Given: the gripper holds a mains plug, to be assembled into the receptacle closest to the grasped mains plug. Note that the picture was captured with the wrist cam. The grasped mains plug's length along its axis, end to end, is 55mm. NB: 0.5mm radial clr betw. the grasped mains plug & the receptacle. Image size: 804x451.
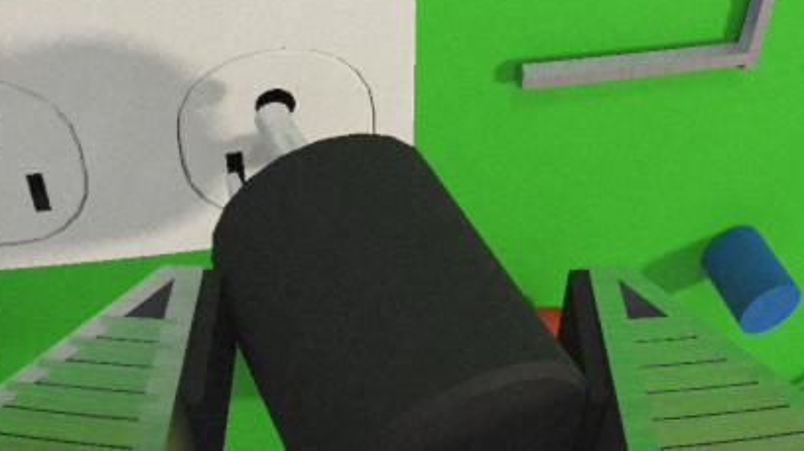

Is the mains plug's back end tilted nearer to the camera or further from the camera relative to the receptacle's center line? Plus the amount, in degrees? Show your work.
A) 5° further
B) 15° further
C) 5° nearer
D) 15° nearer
If it were straight, the mains plug would be seen about 40° from end-on
It's seen about 45° from end-on
Its back end leans 45 - 40 = 5° further from the camera, so its tip points nearer to the camera
=> A
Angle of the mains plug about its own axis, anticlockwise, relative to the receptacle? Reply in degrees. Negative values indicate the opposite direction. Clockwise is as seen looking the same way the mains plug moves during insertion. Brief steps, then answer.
Across its tip, its midline runs from [223, 162] to [323, 133]
Matched to the receptacle, that would run from [222, 161] to [323, 134]
So it's rolled about 1° anticlockwise
=> 1
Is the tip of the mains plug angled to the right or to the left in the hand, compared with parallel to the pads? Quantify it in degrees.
25° left
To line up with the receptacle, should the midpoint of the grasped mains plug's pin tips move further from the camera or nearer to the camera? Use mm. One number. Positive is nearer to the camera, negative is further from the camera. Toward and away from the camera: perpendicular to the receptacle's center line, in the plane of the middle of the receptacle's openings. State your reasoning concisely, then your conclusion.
Tip at [273, 148], receptacle at [277, 138]
Gap along the axis ≈ 6.5 mm
Pushed straight in, it lands at [267, 118]
Its miss has a component of 21.8 px nearer to the camera
Scale that way ≈ 5.59 px/mm
Offset = 21.8 / 5.59 = 3.9 mm
=> -3.9
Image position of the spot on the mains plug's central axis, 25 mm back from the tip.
[346, 280]
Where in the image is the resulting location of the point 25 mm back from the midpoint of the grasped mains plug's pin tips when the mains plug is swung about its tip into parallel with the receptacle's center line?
[303, 283]
